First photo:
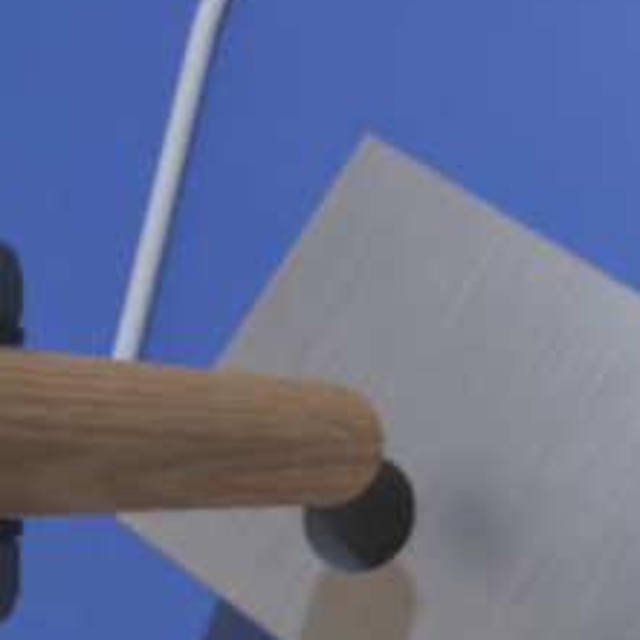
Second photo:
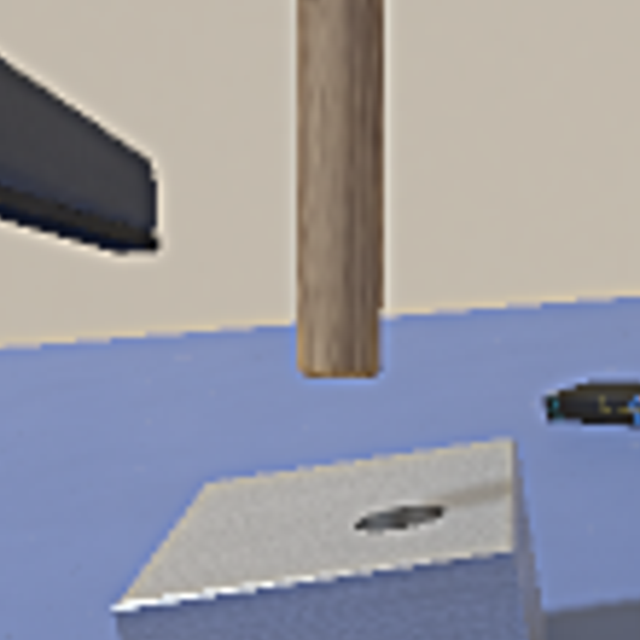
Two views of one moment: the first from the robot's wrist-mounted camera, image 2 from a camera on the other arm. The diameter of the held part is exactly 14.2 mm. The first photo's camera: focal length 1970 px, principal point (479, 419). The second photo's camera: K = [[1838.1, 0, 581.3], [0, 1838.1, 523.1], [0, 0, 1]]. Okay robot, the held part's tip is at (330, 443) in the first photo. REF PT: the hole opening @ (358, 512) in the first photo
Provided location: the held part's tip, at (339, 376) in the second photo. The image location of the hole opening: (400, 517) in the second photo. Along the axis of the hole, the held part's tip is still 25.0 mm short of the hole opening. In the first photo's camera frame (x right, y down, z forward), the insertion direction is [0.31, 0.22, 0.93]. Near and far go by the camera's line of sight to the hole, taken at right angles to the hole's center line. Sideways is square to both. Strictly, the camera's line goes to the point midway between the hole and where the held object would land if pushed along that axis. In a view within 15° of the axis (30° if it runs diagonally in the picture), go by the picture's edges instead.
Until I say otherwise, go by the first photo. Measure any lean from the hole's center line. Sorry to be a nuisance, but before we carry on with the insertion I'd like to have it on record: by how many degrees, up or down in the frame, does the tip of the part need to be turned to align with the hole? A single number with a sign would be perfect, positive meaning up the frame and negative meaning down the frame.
-10°
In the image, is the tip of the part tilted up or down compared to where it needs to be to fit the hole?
up
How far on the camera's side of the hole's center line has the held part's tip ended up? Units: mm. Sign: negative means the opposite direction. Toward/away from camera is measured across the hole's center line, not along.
3.9
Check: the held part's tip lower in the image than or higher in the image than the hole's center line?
Higher
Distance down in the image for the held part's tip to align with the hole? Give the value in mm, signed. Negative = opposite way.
6.0
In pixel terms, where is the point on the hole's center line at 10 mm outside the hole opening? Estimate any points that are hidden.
(329, 498)
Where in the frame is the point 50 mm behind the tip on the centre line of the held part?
(112, 436)
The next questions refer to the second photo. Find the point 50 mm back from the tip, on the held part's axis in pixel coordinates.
(340, 70)
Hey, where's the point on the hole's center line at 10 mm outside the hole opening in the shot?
(390, 460)
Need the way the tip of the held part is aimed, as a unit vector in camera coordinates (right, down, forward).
[-0.03, 0.99, 0.16]
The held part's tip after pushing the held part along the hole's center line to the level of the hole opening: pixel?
(365, 518)
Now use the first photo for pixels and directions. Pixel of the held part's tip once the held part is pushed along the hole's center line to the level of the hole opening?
(404, 483)
